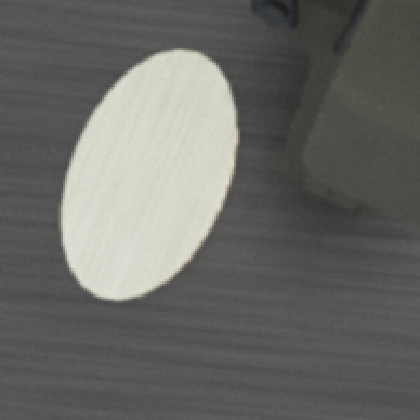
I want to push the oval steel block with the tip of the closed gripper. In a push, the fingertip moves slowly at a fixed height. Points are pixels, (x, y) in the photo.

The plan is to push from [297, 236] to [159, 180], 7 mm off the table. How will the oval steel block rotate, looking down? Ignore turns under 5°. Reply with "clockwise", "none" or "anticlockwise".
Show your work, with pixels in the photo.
In the photo, it goes mostly left.
The center of mass is at [150, 175].
The push's line passes through the center of mass.
Pushing left, through the center of mass, slides it with almost no turn.
Answer: none
